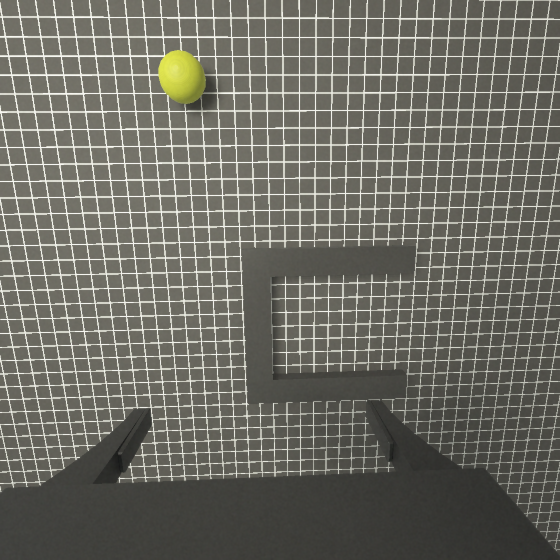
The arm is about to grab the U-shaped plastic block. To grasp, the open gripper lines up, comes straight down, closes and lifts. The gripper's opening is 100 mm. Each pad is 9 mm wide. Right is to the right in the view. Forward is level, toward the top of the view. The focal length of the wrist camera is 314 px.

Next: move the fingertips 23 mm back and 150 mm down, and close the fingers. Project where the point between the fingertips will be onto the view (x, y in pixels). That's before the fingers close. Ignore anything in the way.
[264, 337]

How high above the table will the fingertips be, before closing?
6 mm

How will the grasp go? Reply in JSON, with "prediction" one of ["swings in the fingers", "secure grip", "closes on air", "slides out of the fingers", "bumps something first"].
{"prediction": "secure grip"}

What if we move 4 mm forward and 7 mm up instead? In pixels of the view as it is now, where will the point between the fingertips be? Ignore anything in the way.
[259, 413]

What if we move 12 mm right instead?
[285, 411]

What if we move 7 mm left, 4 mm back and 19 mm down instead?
[247, 396]

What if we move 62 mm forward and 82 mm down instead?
[261, 257]
